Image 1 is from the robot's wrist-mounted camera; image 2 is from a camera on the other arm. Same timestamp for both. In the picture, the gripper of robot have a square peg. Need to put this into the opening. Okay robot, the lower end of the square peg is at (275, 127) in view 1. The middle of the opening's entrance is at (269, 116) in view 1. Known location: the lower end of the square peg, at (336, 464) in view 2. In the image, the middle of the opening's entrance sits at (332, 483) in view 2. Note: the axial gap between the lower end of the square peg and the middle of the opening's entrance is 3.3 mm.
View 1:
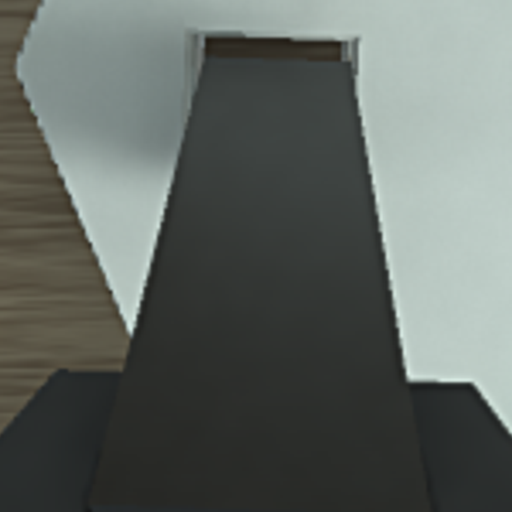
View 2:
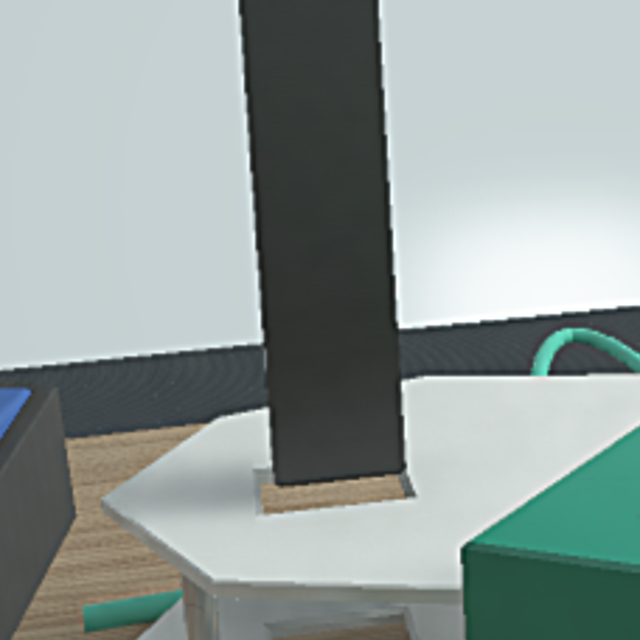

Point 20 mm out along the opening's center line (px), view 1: (266, 162)
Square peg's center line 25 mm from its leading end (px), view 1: (272, 189)
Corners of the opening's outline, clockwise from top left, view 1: (191, 36), (352, 42), (344, 193), (187, 188)
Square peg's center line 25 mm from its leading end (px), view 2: (326, 317)
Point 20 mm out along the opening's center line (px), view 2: (324, 365)
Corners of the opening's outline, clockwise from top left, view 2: (259, 470), (394, 456), (410, 496), (262, 513)
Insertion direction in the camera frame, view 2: [0.05, 0.99, 0.12]
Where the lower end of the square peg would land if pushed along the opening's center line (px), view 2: (337, 483)
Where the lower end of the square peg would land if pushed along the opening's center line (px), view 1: (275, 120)
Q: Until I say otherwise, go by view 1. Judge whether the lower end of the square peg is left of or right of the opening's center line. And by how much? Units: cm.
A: 0.09 cm right
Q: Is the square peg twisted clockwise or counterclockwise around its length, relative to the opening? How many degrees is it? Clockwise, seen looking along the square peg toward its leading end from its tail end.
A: 0.0 degrees
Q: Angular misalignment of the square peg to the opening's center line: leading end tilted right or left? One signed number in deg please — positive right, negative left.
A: 0.0
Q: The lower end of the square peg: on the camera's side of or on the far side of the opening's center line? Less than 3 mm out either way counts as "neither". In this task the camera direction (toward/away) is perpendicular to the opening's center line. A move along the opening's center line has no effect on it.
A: neither
